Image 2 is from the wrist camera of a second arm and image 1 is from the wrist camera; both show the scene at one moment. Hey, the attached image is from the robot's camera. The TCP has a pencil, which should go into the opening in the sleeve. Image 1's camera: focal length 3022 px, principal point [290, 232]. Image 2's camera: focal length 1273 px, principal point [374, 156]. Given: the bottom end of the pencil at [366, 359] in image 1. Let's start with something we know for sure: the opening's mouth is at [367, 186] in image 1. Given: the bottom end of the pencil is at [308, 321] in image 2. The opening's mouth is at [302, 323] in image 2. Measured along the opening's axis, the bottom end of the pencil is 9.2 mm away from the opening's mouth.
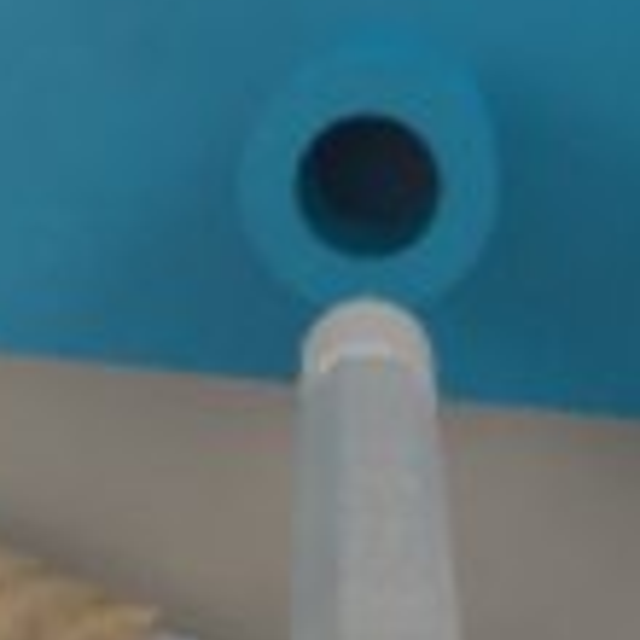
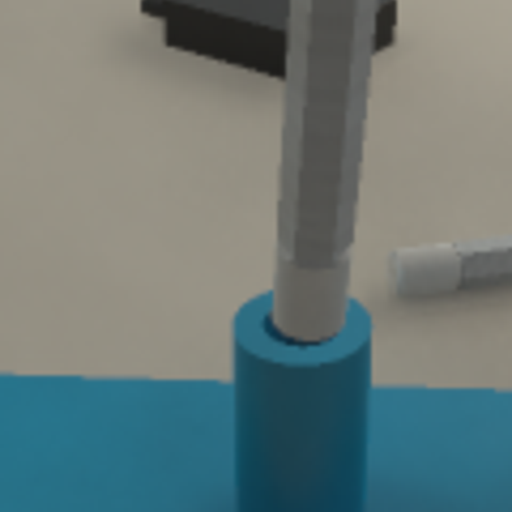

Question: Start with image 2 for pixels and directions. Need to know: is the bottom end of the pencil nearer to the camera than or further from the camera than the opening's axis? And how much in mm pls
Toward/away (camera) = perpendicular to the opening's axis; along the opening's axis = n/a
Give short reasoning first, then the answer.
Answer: Leading end at [308, 321], opening at [302, 323]
Gap along the axis ≈ 9.2 mm
Pushed straight in, it lands at [307, 374]
Its miss has a component of 50.9 px nearer to the camera
Scale that way ≈ 3.93 px/mm
Offset = 50.9 / 3.93 = 13.0 mm
So: nearer, 13.0 mm
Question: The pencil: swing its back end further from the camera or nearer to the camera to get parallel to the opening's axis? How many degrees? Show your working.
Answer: If it were straight, the pencil would be seen about 56° from end-on
It's seen about 49° from end-on
Its back end leans 56 - 49 = 7° nearer to the camera, so its leading end points further from the camera
So: further, 7 degrees
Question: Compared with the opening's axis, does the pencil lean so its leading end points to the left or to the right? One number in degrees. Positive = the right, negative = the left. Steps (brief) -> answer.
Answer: Leading end at [308, 321]
30 mm back along its center line: [322, 143]
If it were straight, that would be at [310, 128]
The difference has a component of 12.0 px to the right
At about 7.77 px/mm, that's 12.0 / 7.77 = 1.5 mm
Its back end leans asin(1.5 / 30) = 3° that way, so its leading end points to the left
So: -3
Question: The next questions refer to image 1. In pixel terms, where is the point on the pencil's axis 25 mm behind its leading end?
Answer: [369, 456]
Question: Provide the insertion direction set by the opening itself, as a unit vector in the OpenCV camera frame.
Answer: [0.06, -0.11, 0.99]
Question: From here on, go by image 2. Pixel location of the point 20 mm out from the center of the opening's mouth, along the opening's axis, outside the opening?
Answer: [303, 209]
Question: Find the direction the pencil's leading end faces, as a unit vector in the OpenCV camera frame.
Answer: [-0.09, 0.83, 0.56]
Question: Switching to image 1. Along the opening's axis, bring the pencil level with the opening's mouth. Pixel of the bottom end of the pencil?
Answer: [370, 342]
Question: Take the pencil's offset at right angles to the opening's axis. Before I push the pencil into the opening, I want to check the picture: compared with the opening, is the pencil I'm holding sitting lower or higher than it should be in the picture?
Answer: lower
